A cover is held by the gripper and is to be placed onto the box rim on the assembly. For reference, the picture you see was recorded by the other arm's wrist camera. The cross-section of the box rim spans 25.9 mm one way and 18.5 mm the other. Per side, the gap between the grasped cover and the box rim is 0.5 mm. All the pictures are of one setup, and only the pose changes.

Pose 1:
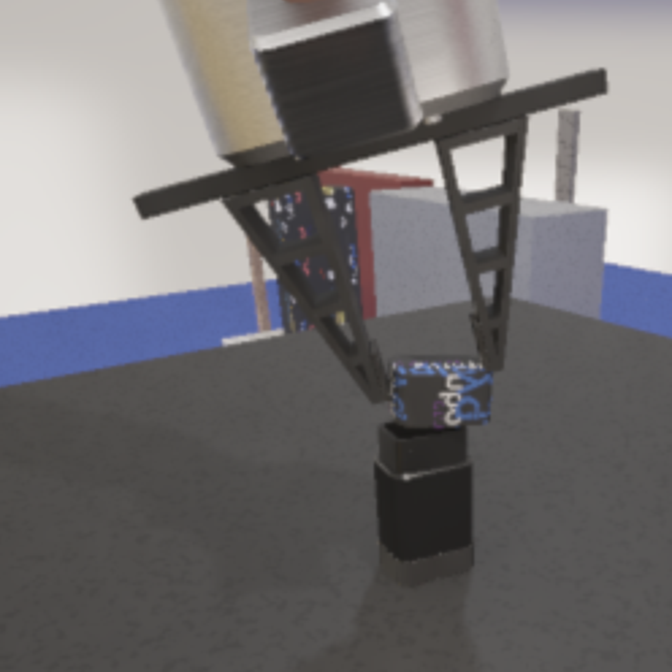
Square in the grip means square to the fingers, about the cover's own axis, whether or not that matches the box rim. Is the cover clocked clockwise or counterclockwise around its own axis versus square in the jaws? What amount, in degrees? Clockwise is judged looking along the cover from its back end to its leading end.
Counterclockwise, 11°

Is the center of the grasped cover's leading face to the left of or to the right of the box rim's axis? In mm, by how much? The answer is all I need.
Right, 5.5 mm
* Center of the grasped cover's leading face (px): x=438, y=414

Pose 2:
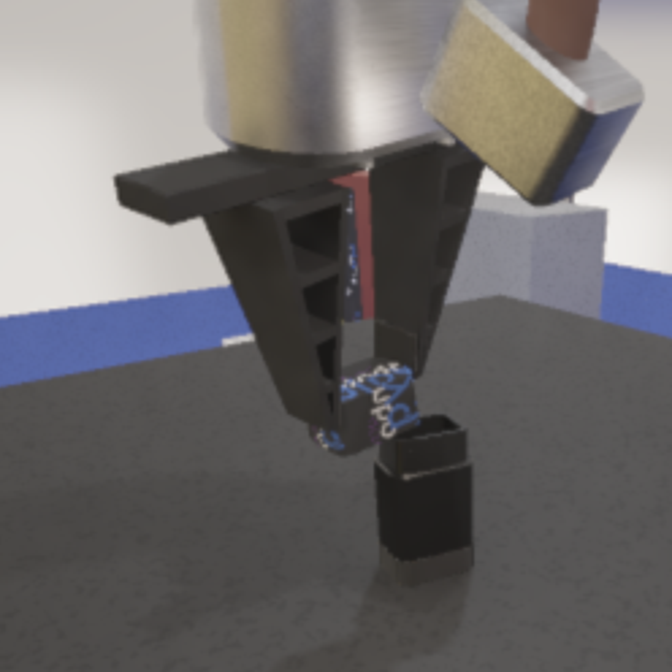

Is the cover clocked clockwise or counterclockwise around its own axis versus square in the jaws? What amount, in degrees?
Clockwise, 20°

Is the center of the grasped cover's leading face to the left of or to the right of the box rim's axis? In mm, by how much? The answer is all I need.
Left, 18.2 mm
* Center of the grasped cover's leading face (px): x=365, y=429
